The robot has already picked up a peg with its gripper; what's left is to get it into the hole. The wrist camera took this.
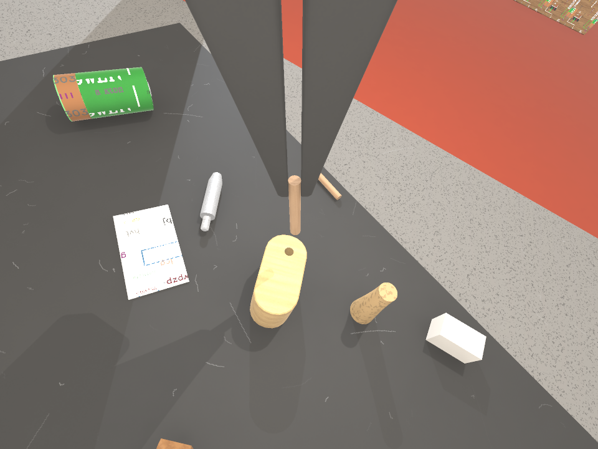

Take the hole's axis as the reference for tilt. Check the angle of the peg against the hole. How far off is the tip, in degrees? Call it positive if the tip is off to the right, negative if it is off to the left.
+11.0°

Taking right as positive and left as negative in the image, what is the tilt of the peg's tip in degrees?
11.0°

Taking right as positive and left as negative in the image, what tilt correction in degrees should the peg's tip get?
-11.0°

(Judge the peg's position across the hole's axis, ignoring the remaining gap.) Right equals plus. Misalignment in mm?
-1.1 mm

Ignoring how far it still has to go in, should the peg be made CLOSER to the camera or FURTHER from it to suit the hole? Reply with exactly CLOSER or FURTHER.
FURTHER

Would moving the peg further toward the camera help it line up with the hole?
No

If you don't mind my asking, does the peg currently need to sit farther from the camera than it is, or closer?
farther
